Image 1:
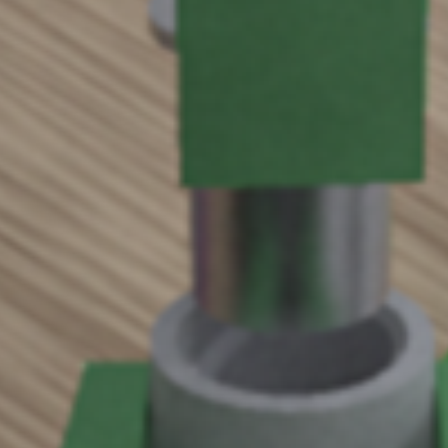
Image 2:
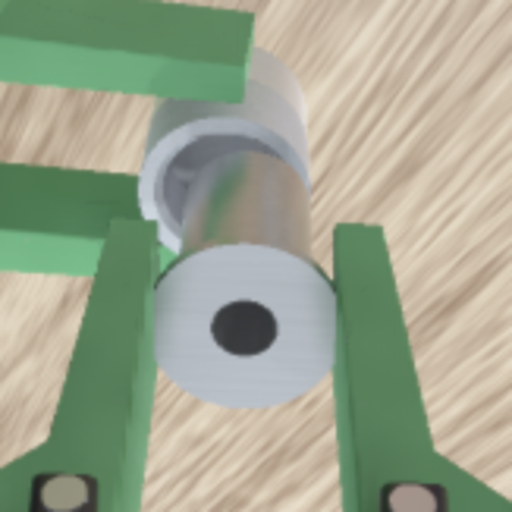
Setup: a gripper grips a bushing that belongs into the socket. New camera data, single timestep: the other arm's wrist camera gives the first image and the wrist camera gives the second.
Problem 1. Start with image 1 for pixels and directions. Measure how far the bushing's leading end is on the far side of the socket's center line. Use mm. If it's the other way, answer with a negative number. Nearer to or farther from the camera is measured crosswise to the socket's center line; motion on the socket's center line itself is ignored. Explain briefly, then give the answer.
Image 1: leading end at x=290, y=283, socket at x=292, y=334
Image 2: leading end at x=247, y=206, socket at x=224, y=193
Let g be the gap along the axis, d the offset away from image 1's camera, and s the offset to the right in image 1
s ≈ -0.1 mm
In image 1 it looks 4.8 mm out along the axis: 0.87 g + 0.49 d = 4.8
In image 2 it looks 3.8 mm across the axis (right is positive): 1.0 d + 0.02 s = 3.8
Solving: g = 3.4 mm, d = 3.8 mm
=> 3.8
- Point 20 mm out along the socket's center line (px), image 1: x=291, y=142
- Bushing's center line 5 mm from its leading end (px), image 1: x=290, y=237
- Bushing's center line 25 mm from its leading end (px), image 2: x=244, y=309
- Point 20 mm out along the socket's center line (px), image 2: x=219, y=270
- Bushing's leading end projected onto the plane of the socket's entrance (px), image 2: x=247, y=194
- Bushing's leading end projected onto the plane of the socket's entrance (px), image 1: x=290, y=315
